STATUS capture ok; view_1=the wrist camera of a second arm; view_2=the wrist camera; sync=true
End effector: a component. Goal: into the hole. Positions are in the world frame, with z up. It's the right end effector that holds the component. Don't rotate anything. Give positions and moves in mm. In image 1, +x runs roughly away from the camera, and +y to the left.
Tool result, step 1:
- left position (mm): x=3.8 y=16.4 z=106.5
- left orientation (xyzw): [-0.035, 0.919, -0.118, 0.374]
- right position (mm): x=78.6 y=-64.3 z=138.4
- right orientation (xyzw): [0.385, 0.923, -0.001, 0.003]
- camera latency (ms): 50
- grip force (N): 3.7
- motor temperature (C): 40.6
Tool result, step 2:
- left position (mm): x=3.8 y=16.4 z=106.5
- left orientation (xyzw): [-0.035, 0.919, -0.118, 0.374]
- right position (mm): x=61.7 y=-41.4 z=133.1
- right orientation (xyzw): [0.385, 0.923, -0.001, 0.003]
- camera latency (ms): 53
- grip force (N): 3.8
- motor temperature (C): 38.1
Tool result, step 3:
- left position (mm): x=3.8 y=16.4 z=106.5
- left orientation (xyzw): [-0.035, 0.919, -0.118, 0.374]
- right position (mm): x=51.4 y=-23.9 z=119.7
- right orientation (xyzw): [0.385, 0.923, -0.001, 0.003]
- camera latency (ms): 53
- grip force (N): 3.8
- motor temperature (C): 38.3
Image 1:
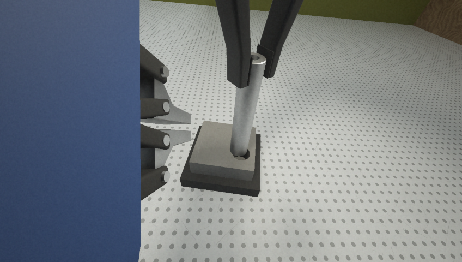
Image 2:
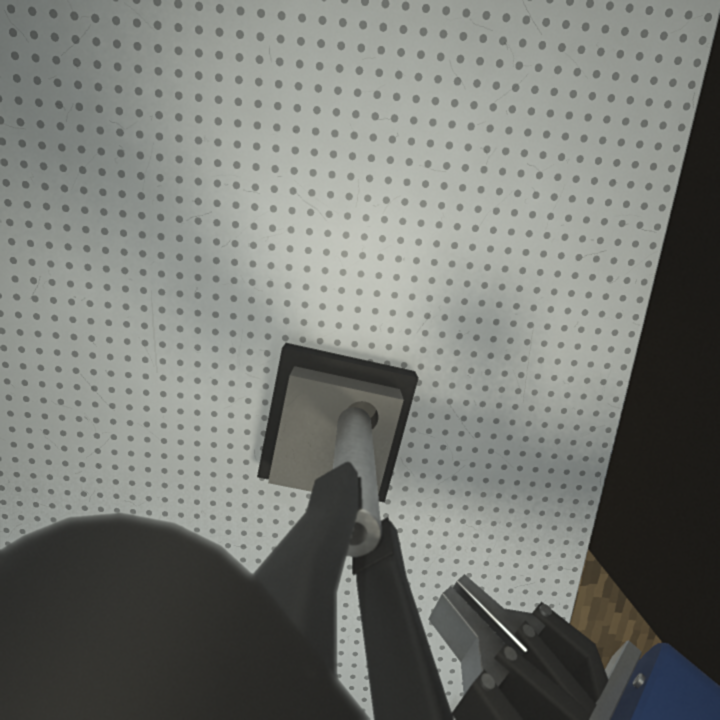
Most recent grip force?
3.8 N

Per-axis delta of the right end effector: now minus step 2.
x=-10.3 y=17.5 z=-13.4

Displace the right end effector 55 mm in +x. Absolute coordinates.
x=106.4 y=-23.9 z=119.7
